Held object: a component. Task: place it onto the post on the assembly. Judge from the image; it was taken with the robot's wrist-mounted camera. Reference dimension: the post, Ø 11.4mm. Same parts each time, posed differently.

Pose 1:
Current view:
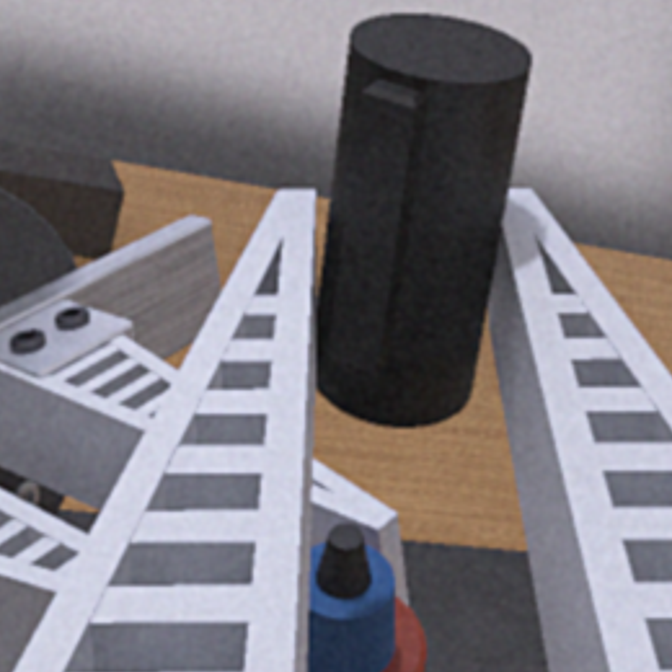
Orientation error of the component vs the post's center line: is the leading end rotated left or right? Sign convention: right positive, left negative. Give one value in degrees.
-4
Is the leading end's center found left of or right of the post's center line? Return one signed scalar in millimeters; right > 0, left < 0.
3.1
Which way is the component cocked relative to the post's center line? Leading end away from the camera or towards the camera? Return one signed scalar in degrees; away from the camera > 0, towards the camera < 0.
-1
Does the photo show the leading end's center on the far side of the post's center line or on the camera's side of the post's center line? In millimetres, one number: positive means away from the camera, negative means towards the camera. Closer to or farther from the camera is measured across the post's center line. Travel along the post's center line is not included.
-1.4
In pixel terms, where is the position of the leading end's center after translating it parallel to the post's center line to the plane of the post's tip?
(377, 549)
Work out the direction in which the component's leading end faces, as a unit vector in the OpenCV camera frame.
[-0.11, 0.92, 0.37]

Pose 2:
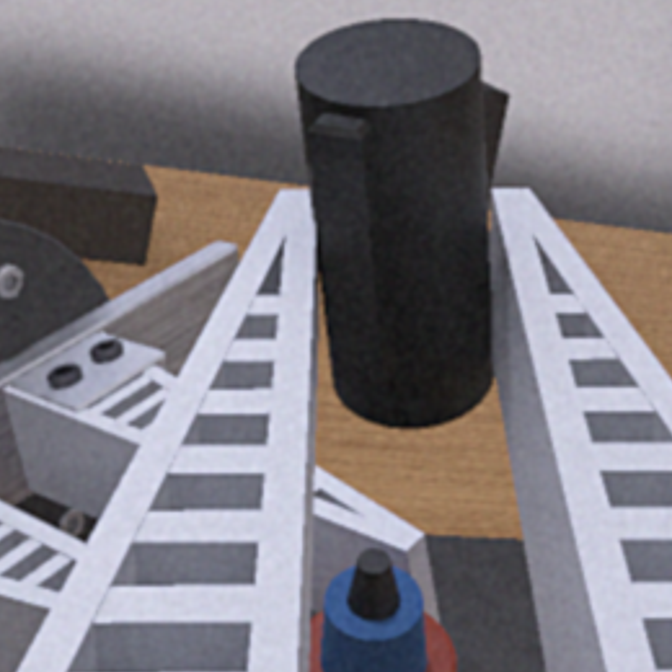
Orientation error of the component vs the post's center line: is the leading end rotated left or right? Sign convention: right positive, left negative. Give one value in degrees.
5
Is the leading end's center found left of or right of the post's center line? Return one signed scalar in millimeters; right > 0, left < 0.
3.5
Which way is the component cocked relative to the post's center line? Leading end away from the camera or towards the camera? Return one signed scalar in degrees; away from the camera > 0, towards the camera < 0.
5
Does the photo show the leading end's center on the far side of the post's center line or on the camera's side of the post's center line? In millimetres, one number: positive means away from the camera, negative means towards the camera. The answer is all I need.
-4.0
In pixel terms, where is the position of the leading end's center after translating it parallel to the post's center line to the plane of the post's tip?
(408, 591)
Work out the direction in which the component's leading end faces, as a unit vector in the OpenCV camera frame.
[0.09, 0.89, 0.45]

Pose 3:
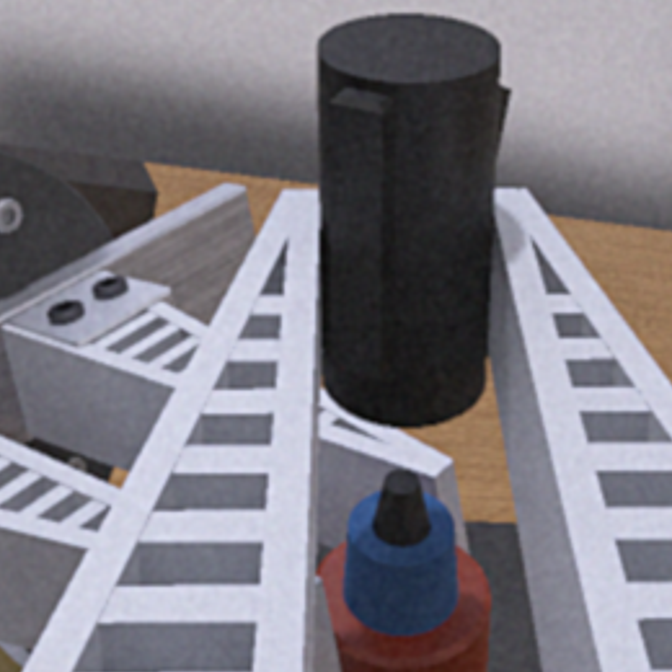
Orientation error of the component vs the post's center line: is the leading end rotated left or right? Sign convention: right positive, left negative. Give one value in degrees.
0
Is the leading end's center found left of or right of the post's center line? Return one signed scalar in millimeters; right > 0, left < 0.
0.0
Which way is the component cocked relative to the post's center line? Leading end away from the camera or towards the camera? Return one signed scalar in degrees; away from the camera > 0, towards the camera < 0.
0
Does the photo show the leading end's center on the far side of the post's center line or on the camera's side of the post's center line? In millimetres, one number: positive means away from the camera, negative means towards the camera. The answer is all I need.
0.0
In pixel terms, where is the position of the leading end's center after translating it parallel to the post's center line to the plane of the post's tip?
(402, 481)
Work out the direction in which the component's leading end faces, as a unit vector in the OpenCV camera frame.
[0.00, 0.92, 0.38]

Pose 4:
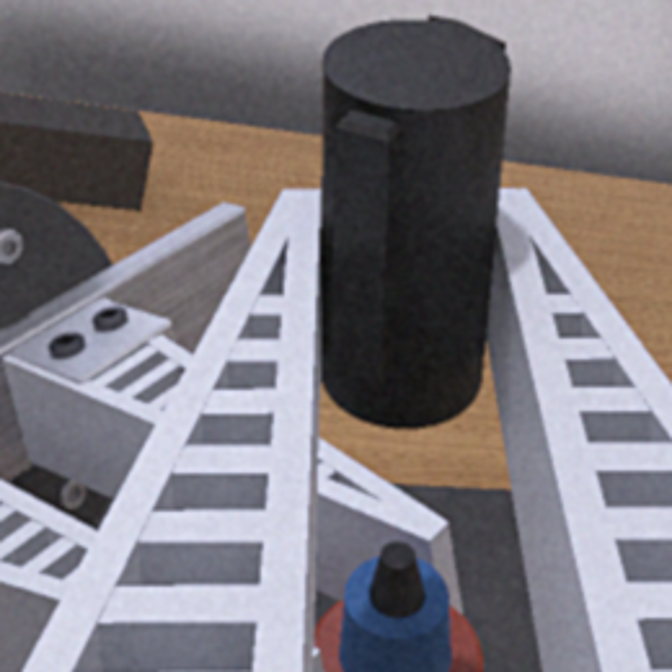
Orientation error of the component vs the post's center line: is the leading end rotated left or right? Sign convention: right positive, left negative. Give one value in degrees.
-1
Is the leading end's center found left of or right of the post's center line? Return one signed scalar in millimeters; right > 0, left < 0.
-0.2
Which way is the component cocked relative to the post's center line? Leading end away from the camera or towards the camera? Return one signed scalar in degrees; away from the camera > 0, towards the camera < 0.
3
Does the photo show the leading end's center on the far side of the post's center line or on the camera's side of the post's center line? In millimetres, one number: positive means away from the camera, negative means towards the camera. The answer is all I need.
2.4
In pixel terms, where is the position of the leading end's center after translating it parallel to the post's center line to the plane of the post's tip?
(396, 535)
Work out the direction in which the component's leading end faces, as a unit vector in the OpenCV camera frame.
[-0.02, 0.88, 0.47]

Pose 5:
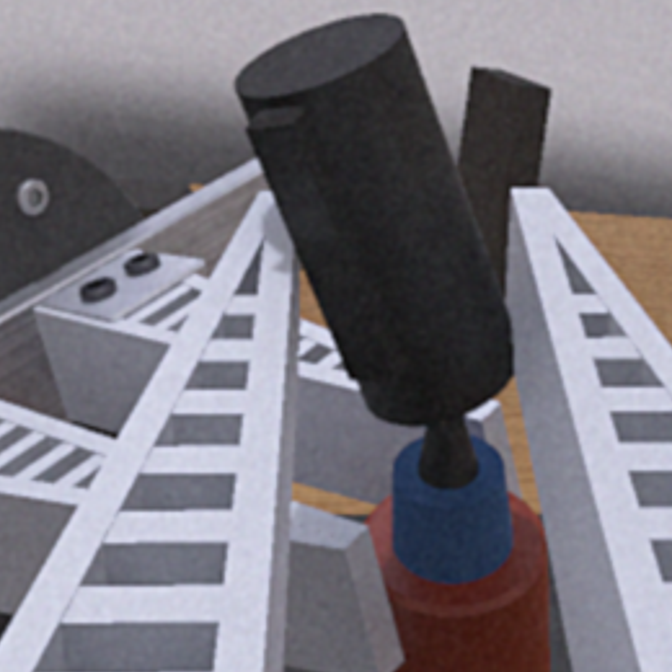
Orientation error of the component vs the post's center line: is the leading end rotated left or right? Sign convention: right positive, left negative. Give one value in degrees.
16
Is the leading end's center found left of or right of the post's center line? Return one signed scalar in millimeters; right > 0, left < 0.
0.0
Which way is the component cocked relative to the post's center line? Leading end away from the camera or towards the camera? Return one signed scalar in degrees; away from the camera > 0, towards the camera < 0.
-2
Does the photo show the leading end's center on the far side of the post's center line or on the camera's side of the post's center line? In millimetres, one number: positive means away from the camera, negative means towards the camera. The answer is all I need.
1.8
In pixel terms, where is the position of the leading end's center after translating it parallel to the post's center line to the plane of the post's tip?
(444, 407)
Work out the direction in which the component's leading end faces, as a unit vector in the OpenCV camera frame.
[0.34, 0.89, 0.31]

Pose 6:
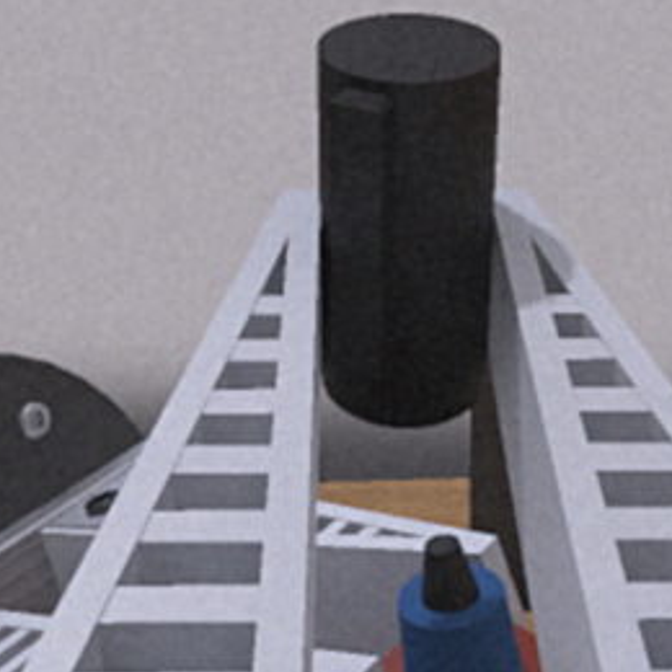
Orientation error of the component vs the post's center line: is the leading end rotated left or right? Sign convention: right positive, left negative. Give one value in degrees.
-9
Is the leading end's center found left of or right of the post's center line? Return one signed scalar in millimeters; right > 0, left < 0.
-0.9
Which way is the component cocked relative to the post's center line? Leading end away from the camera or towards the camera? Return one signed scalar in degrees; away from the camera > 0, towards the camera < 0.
13
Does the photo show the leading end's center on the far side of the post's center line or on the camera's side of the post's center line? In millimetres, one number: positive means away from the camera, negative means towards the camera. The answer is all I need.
-1.3
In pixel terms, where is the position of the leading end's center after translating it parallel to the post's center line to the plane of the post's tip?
(433, 552)
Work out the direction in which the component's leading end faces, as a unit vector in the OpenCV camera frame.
[0.00, 0.92, 0.38]

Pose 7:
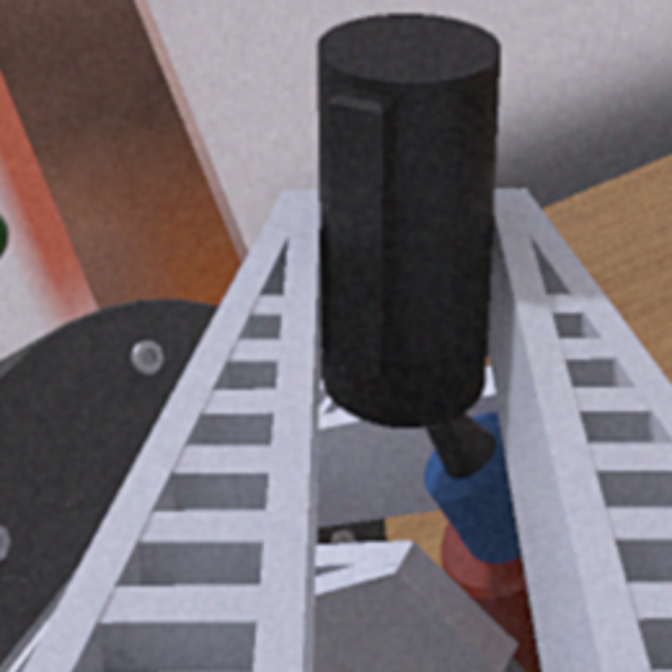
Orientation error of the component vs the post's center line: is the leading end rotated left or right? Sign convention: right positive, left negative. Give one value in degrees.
-31
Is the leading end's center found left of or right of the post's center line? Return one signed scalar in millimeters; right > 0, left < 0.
-0.4
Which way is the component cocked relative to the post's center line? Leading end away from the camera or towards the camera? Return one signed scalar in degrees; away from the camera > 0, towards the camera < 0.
15
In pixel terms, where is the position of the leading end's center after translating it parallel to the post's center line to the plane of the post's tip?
(435, 417)
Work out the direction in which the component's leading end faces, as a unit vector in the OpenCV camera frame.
[0.00, 0.92, 0.38]

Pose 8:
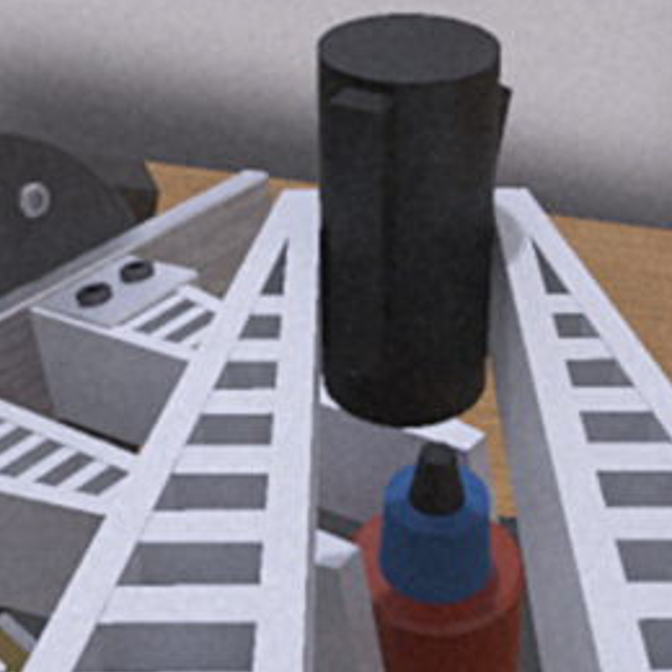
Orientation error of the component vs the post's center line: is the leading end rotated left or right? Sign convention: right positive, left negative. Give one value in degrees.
0
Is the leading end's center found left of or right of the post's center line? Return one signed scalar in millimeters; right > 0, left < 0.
-3.3
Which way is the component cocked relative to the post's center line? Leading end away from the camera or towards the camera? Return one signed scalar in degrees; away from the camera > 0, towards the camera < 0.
0
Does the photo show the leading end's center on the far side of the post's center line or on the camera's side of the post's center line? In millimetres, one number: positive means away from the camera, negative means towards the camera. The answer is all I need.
-3.0
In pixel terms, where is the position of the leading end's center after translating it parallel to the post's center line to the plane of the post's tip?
(402, 471)
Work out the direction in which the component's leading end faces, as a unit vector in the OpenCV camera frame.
[0.00, 0.92, 0.38]
